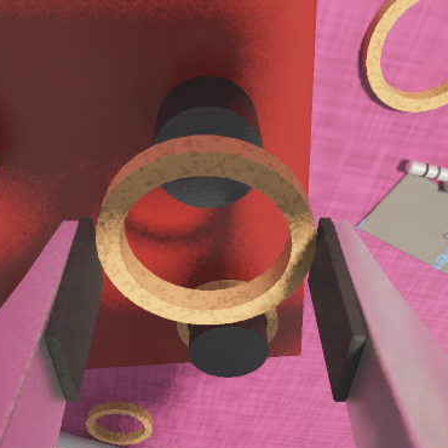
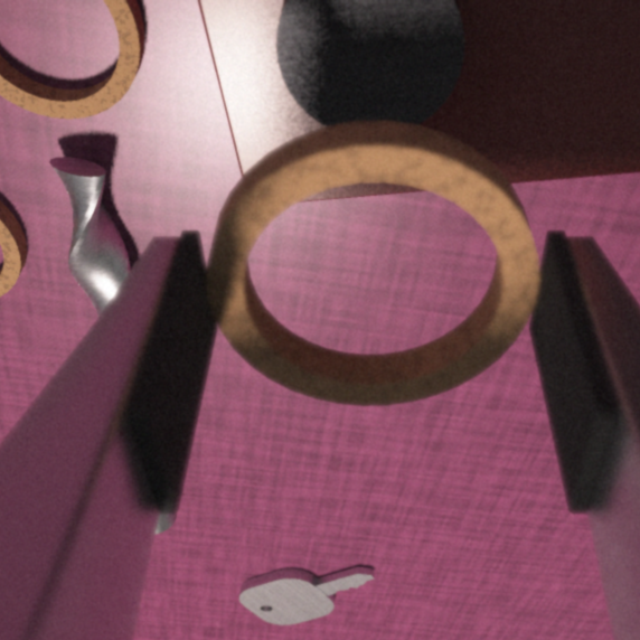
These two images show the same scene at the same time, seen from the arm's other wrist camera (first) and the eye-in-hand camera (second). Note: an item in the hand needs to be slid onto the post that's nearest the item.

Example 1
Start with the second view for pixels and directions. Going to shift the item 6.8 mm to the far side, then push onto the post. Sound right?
No. That move goes the wrong way. Move the item 6.8 mm to the near side. Then slide it straight on.
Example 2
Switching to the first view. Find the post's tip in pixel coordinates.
x=207, y=161
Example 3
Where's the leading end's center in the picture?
x=206, y=231
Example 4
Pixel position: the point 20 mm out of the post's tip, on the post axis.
x=207, y=221
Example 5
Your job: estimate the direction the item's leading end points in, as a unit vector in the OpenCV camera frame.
[0.02, -0.69, 0.72]
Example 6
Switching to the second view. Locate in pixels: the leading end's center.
x=372, y=265
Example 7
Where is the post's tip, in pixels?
x=370, y=52
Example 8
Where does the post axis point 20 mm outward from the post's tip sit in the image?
x=369, y=136
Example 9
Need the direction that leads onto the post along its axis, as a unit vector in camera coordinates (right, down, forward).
[0.00, -0.69, 0.73]
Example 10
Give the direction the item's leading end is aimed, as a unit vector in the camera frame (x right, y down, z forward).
[-0.02, -0.68, 0.73]
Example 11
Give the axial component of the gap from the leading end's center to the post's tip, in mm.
31.9
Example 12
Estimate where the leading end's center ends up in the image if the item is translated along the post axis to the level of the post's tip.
x=372, y=106
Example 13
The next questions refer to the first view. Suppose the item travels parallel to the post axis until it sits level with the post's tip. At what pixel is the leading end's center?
x=206, y=128
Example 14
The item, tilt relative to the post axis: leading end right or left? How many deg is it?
1 degree right
